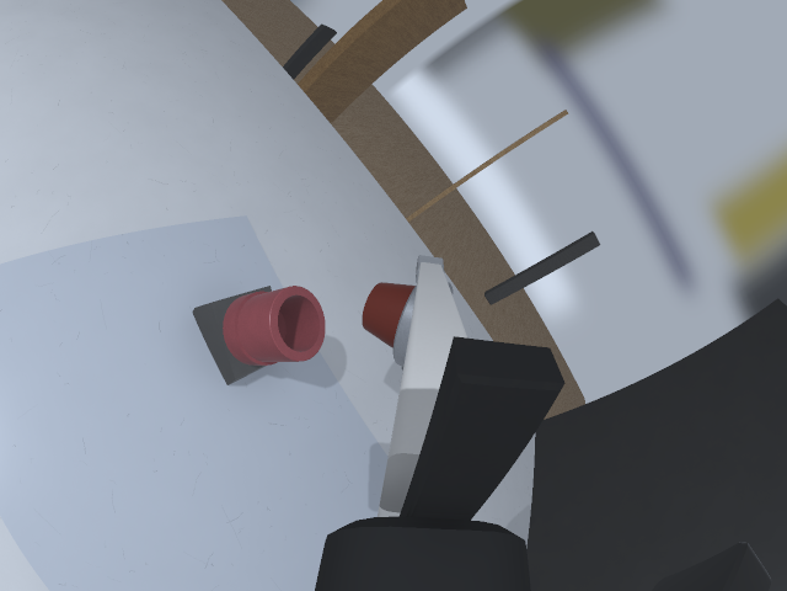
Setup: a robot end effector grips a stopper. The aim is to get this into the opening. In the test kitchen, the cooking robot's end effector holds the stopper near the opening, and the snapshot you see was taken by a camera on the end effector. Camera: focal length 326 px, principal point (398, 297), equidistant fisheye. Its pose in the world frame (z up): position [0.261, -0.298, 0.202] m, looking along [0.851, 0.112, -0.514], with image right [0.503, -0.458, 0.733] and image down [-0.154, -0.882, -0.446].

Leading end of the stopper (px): (374, 306)
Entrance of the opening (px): (299, 323)
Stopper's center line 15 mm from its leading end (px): (402, 316)
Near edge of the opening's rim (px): (278, 326)
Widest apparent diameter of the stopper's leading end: 50 px
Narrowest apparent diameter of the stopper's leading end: 19 px
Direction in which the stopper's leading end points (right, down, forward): [-0.90, -0.31, 0.32]
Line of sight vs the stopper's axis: 68°
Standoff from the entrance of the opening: 45 mm
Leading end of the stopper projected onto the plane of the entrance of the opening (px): (310, 316)
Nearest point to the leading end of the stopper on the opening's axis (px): (365, 313)
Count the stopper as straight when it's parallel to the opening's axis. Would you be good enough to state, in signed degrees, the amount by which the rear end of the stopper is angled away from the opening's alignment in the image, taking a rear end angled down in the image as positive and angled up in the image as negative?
+27°
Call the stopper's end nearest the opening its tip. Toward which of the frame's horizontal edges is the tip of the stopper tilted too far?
Toward the top edge
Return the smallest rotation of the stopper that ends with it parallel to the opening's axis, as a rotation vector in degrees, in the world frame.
[-27, -6, -1]
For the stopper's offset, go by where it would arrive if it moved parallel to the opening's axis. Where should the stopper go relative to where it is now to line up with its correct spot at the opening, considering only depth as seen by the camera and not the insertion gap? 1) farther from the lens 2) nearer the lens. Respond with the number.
2
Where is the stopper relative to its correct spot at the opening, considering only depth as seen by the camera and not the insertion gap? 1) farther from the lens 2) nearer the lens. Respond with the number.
1
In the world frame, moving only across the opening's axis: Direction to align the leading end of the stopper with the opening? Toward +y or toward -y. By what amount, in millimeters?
-y, 2 mm
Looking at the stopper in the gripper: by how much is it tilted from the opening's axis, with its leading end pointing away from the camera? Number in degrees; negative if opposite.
-10
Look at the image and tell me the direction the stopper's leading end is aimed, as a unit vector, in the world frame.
[-0.13, 0.72, -0.68]
